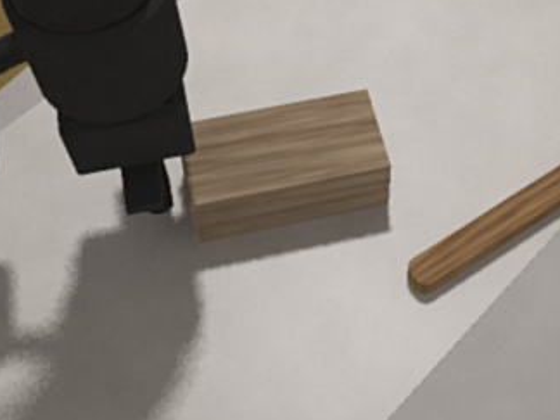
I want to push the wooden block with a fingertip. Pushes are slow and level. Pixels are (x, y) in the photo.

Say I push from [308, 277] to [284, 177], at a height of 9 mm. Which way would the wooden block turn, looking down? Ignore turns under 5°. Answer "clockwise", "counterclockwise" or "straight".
straight
